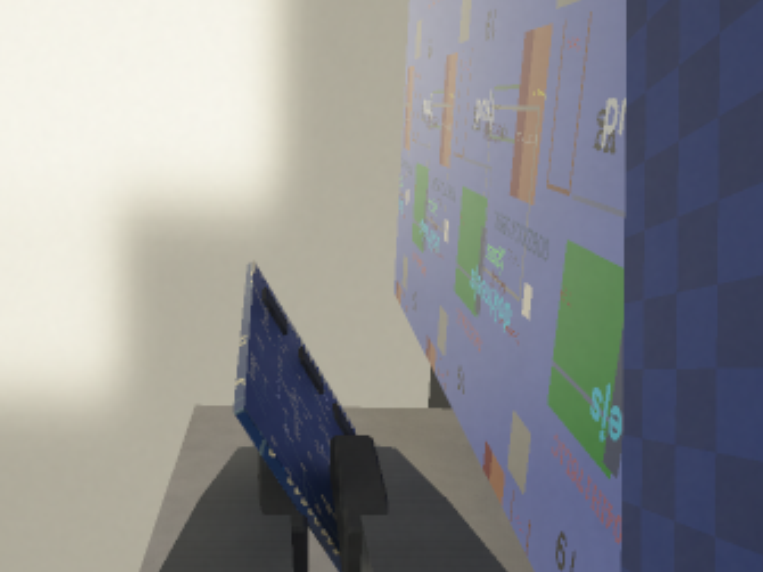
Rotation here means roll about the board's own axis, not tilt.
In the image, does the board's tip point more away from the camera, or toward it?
away
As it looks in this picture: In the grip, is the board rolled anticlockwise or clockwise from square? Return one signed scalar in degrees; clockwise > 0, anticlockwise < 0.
-30.1
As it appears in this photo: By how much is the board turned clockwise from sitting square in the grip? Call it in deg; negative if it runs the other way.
-30.1
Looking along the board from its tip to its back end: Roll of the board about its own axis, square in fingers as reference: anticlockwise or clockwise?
clockwise
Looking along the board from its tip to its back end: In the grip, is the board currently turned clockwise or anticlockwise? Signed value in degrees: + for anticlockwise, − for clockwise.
-30.1
